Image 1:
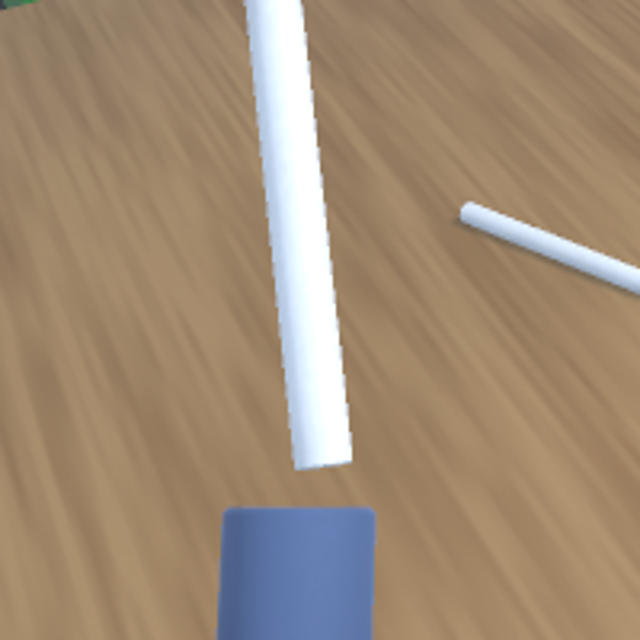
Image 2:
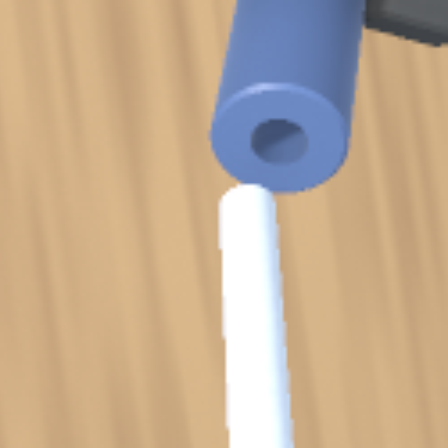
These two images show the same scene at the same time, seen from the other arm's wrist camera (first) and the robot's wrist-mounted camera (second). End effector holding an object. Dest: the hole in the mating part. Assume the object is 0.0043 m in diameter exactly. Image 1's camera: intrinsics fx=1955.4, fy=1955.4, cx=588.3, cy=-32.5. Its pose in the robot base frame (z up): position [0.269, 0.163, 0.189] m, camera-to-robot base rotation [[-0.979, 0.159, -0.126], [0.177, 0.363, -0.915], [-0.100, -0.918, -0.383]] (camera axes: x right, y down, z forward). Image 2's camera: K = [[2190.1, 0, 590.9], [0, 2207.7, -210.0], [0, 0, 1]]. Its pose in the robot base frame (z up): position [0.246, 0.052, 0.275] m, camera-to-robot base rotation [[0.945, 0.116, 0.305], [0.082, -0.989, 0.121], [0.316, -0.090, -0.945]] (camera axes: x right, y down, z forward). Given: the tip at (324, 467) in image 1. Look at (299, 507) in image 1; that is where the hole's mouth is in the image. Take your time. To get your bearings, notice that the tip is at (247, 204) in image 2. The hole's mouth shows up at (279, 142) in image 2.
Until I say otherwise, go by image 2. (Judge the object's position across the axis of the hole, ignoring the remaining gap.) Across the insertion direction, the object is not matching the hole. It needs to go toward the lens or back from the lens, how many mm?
Toward the lens, 4.3 mm.
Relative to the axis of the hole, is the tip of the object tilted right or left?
left
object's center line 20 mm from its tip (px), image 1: (295, 202)
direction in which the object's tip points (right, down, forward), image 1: [0.14, 0.97, -0.21]
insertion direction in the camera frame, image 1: [0.00, 0.97, -0.26]
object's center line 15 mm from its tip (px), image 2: (255, 338)
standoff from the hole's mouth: 2.9 mm
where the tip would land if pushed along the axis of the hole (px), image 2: (251, 180)
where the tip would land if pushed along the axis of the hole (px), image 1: (322, 507)
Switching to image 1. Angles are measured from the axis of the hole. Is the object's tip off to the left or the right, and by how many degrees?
The right, 8°
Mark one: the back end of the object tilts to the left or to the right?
left
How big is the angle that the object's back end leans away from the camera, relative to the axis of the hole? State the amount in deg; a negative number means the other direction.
-2
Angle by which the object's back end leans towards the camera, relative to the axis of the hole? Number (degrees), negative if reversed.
2
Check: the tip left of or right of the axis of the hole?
right
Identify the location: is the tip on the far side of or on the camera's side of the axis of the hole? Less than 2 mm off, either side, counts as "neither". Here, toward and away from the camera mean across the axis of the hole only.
far side
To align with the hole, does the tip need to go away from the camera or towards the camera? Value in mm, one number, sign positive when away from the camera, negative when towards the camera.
-4.3
